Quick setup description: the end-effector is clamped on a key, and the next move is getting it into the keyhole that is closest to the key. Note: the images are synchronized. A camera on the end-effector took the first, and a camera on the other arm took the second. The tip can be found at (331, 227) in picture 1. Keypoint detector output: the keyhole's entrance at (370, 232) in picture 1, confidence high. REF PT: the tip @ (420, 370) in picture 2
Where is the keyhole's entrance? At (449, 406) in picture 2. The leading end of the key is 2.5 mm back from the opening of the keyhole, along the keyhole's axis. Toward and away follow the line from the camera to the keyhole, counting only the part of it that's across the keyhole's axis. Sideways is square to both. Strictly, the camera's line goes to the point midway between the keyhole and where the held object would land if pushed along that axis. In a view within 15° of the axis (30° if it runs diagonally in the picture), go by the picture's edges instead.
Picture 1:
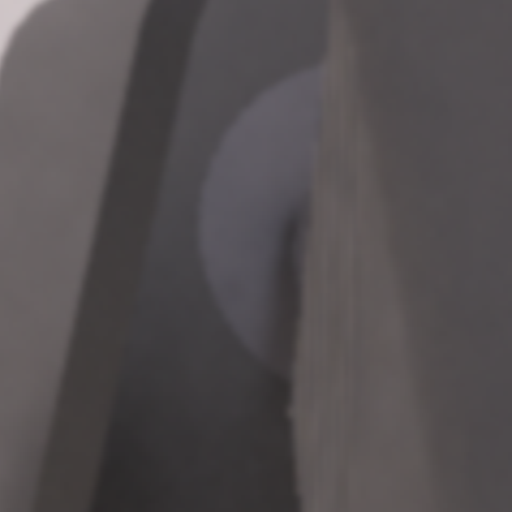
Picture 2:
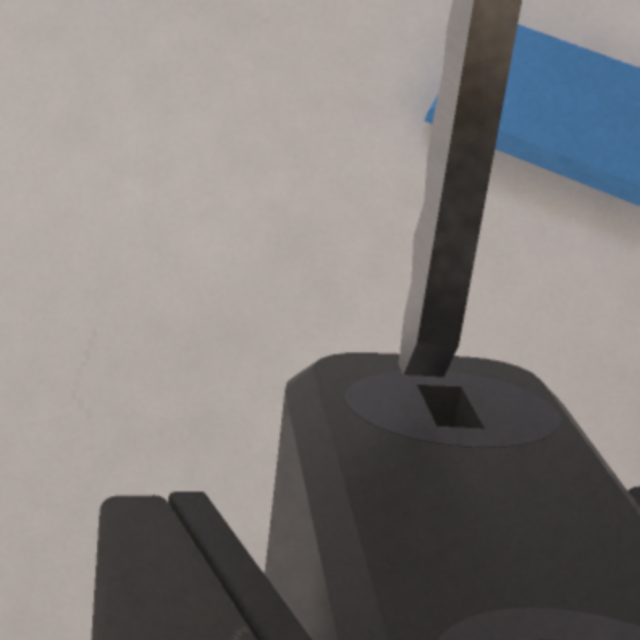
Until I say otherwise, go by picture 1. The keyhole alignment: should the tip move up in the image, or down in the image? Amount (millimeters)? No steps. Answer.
down, 0.2 mm

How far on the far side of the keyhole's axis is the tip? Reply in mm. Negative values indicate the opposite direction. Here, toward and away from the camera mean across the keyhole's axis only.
-2.2

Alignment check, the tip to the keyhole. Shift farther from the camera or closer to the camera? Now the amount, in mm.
farther, 2.2 mm

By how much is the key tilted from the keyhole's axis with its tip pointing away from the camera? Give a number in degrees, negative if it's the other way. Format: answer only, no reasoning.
0
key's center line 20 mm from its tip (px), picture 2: (476, 45)
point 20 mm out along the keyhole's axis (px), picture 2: (504, 89)
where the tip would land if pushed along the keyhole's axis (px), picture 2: (415, 407)
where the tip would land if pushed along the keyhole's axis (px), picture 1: (311, 227)
